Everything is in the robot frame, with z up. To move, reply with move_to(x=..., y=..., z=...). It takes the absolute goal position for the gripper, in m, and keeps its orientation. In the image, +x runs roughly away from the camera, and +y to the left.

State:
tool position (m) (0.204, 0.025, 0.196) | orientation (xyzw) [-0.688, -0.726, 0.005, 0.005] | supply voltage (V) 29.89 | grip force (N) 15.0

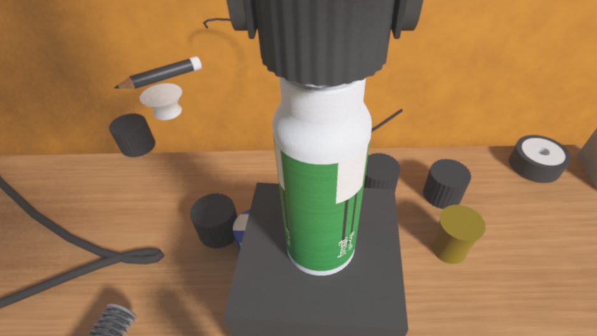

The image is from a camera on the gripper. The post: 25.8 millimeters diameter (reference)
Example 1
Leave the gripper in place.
move_to(x=0.204, y=0.025, z=0.196)

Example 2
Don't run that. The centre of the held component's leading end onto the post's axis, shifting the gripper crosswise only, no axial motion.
move_to(x=0.213, y=0.026, z=0.196)
